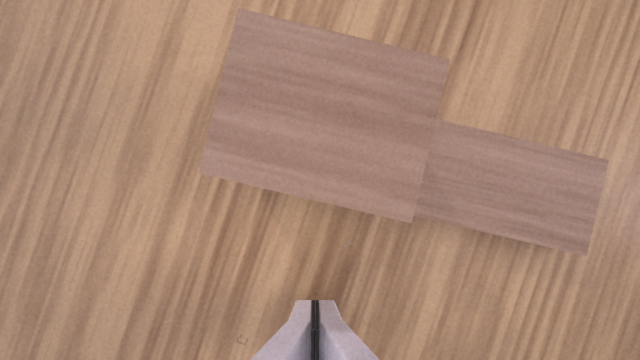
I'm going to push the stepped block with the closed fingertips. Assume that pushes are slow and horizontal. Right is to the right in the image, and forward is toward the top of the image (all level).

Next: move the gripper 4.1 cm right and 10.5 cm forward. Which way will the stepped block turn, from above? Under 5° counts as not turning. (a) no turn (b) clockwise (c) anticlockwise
c
